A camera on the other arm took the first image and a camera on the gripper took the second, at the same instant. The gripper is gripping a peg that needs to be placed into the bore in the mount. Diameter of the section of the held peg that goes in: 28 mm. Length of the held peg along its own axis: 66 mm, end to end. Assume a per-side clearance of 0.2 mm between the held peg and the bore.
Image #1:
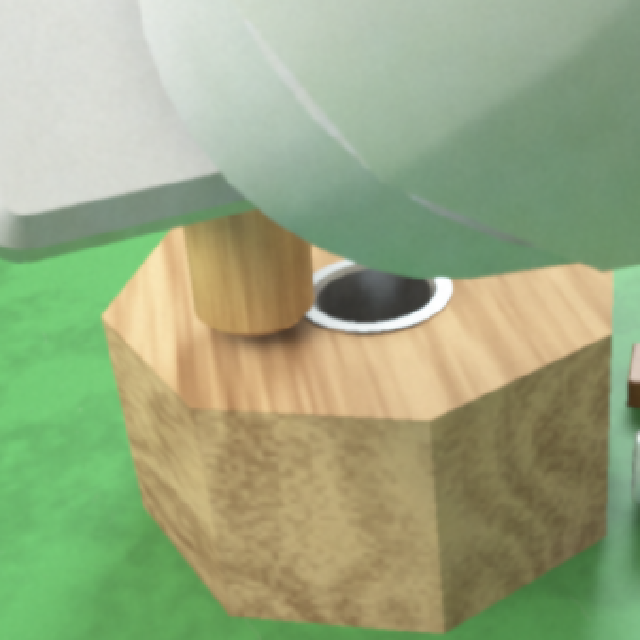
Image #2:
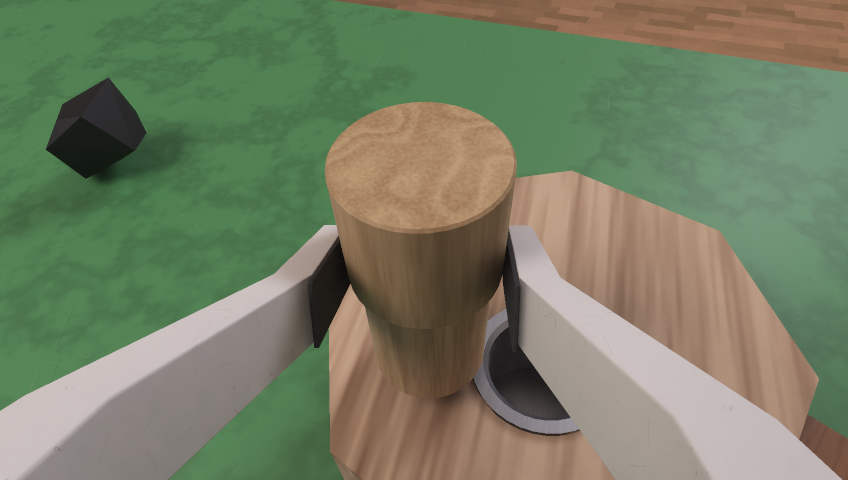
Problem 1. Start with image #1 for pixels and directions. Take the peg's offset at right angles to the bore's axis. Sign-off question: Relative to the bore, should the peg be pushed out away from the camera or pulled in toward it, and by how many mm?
Out away from the camera, 7.8 mm

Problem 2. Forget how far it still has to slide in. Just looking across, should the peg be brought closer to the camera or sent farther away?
farther away

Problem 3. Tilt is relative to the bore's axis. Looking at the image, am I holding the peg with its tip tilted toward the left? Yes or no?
Yes

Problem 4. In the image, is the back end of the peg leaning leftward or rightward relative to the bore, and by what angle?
Rightward, 2.0°

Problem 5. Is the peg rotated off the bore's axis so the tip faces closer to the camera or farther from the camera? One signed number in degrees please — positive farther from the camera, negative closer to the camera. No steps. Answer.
1.2

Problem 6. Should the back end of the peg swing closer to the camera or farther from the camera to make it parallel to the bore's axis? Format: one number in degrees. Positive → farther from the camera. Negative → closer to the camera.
1.2
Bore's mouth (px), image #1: (374, 290)
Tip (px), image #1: (255, 308)
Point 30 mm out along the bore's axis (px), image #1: (364, 177)
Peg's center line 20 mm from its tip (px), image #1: (247, 232)
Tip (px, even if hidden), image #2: (429, 350)
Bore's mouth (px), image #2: (543, 362)
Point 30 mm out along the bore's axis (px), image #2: (558, 294)
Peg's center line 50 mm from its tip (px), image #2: (423, 223)
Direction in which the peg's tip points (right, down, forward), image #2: [0.03, 0.64, 0.77]
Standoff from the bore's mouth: 3.3 mm
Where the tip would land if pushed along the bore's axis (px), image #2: (430, 356)
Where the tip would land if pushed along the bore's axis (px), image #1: (257, 320)

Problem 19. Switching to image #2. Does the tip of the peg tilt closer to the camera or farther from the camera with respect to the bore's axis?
Farther

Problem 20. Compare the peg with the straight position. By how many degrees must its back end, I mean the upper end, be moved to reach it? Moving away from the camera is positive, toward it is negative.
+1.6°
